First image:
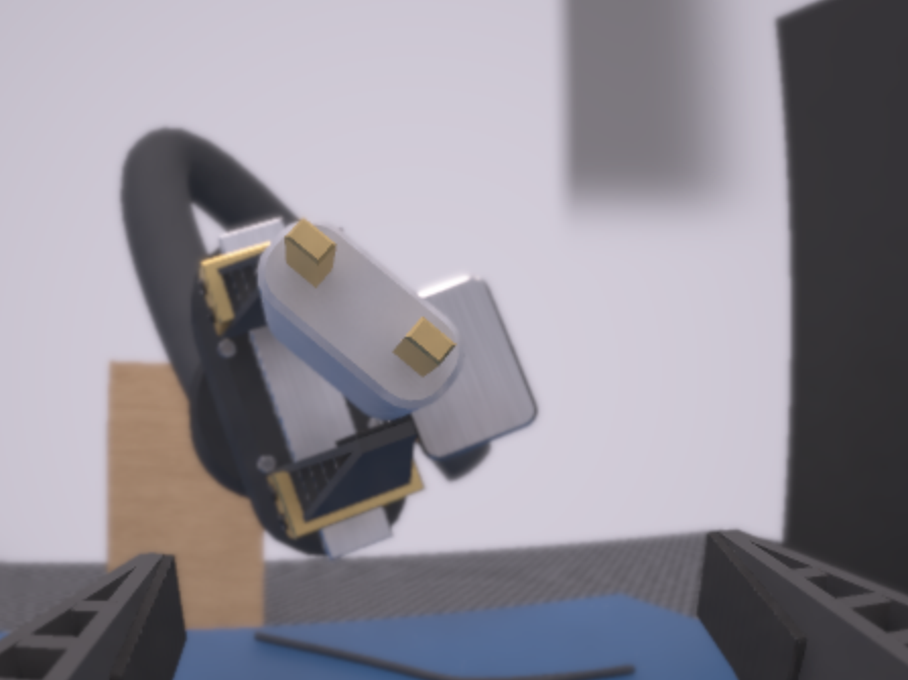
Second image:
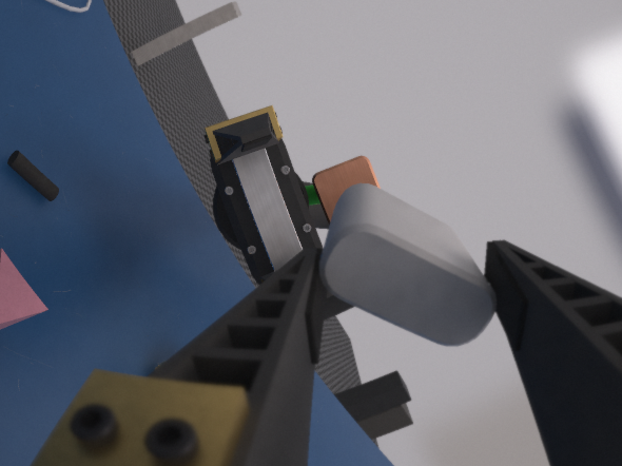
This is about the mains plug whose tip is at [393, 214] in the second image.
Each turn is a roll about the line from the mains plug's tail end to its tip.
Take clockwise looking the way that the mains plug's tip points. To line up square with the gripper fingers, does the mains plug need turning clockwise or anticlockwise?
Anticlockwise

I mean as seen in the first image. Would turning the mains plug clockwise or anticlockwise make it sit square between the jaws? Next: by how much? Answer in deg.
31° clockwise

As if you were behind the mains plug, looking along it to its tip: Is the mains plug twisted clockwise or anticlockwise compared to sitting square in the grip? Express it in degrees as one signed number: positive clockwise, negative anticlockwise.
+31
